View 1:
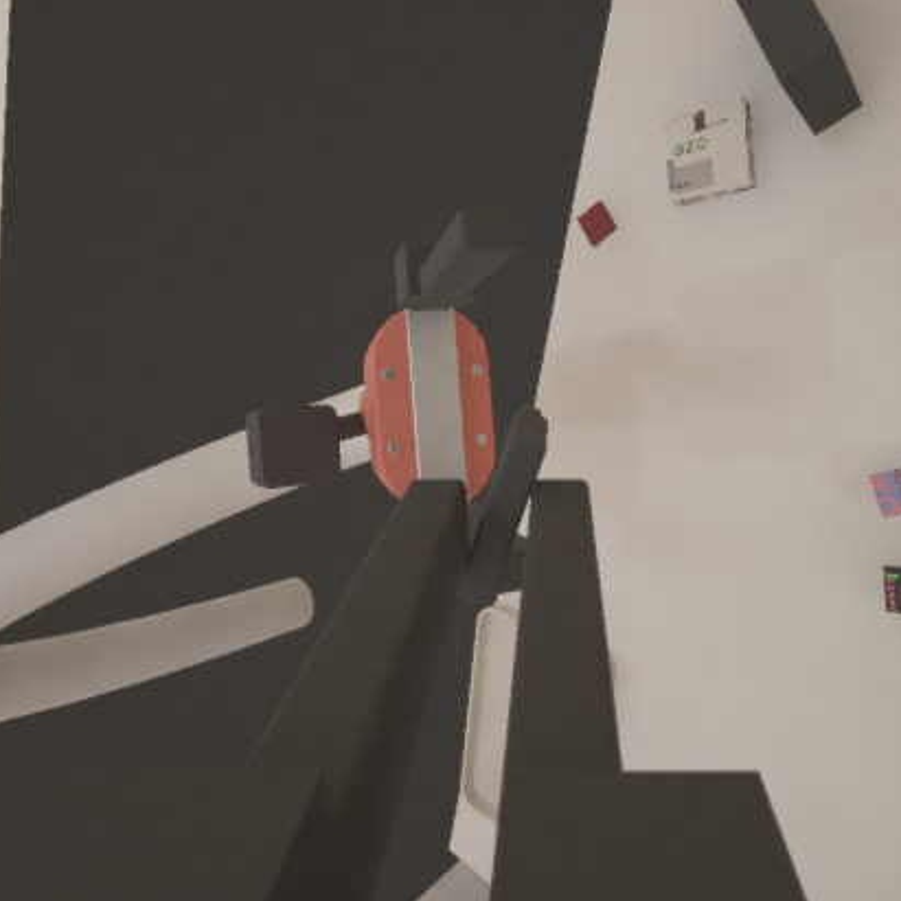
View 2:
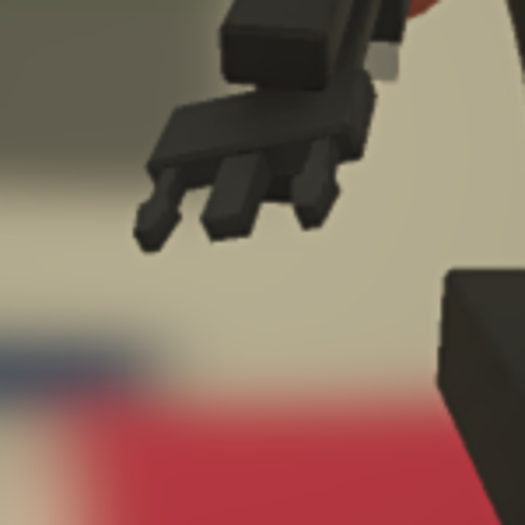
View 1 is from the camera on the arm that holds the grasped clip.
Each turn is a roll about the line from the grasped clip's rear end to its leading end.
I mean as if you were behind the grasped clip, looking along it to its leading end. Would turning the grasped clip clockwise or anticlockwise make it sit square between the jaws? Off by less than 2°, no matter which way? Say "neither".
anticlockwise
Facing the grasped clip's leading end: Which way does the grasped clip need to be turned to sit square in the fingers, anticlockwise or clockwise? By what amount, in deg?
19° clockwise
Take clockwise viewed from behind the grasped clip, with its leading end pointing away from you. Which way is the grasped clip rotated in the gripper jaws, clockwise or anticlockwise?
clockwise
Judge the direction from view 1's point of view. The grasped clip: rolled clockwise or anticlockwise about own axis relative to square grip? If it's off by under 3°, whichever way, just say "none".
clockwise
